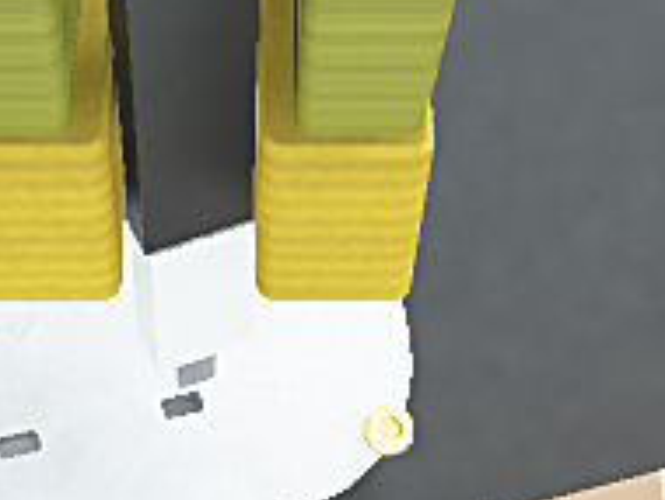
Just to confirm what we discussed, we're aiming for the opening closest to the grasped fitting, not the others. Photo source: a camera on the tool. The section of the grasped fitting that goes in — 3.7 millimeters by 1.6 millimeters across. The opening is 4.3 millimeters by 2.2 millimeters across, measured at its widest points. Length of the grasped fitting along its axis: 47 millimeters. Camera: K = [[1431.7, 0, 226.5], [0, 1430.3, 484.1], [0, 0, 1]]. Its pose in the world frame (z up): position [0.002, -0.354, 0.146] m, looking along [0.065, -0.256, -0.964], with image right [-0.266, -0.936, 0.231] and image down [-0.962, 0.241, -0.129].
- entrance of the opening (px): (182, 405)
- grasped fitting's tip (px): (195, 376)
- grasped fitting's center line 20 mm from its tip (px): (190, 224)
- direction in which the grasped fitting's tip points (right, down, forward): [0.00, 0.53, 0.85]
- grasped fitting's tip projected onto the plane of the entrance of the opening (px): (169, 401)

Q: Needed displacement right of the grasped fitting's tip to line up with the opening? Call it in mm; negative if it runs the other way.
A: 1.3

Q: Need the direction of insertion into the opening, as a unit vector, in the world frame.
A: [0.00, 0.00, -1.00]

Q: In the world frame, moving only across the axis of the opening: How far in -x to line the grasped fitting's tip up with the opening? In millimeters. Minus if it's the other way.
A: 0.6

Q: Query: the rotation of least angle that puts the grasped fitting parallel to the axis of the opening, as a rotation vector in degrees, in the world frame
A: [5, -27, 0]

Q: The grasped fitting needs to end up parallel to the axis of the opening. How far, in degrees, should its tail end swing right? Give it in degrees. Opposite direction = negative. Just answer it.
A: 12

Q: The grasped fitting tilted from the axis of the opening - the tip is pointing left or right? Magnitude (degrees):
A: right, 12°

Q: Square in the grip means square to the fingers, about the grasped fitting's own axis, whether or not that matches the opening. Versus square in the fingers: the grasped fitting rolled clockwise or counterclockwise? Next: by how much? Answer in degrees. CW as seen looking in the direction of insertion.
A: counterclockwise, 24°

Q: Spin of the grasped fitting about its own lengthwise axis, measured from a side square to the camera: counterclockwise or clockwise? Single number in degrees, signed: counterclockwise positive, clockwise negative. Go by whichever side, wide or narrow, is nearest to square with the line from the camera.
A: 22

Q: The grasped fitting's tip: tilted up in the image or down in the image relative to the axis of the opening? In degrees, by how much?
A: down, 25°

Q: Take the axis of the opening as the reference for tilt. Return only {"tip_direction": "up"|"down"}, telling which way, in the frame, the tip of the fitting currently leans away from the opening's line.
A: {"tip_direction": "down"}

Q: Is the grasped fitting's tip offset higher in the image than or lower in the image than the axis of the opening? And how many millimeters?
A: higher, 0.3 mm
